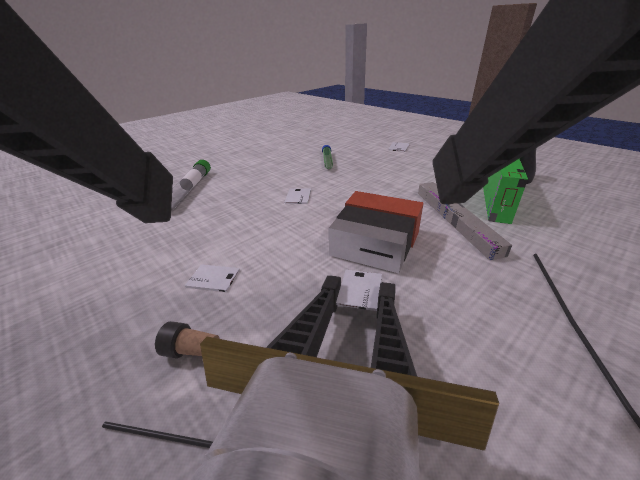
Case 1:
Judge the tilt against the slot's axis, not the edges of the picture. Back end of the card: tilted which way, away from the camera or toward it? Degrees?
Toward the camera, 5°
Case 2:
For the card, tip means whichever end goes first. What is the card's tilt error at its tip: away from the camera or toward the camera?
The tip is off by 5° away from the camera.
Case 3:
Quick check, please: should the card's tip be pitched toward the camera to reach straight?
Yes
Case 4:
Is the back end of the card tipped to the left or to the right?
right
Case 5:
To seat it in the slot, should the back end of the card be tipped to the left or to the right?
left
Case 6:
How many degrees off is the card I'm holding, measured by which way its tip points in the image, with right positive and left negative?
-11°
